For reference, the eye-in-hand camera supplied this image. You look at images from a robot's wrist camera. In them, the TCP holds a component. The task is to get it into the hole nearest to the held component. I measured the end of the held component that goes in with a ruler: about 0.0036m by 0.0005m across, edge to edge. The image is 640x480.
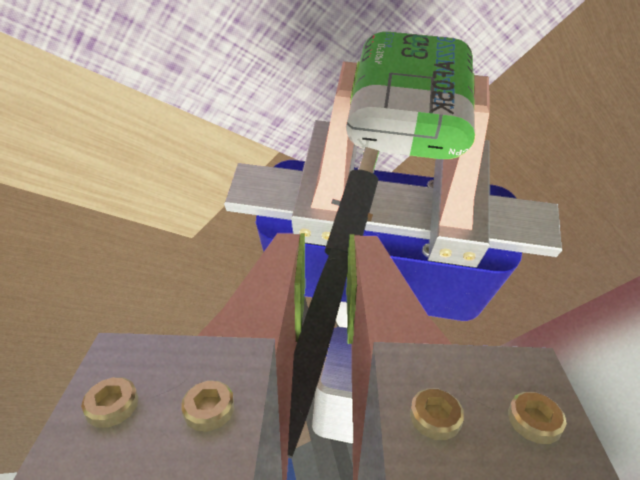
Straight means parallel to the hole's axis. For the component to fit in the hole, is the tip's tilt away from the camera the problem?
No
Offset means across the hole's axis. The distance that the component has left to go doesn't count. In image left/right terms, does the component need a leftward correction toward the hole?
Yes
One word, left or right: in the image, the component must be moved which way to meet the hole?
left
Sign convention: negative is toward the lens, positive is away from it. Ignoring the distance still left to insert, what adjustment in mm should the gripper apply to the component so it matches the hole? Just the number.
3.4
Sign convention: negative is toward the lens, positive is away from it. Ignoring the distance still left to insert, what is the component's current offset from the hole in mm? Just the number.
-3.4
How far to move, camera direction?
3.4 mm away from the camera.
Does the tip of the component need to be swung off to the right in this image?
No.
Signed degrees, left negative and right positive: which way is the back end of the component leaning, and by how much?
-6°
